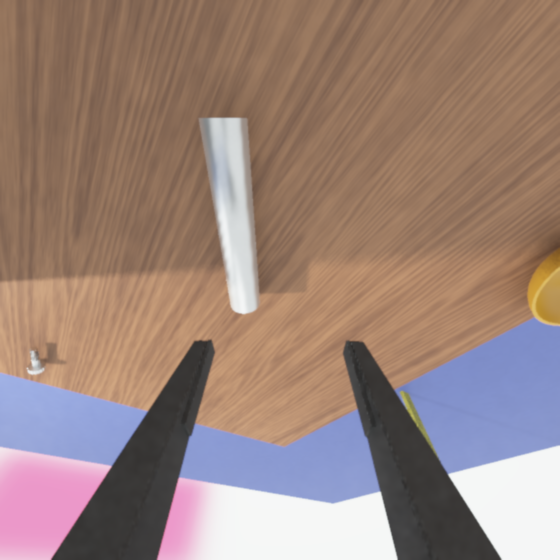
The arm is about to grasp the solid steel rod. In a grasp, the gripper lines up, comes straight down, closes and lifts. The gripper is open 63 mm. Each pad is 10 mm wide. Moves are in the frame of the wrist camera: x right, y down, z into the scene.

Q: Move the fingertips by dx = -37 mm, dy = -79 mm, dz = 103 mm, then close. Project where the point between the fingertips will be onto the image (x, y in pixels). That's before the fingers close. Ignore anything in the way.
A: (240, 230)

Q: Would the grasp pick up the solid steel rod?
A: Yes

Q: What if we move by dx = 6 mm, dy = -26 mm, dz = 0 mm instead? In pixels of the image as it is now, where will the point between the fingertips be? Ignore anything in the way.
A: (290, 293)

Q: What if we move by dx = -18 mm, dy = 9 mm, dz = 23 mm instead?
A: (248, 349)
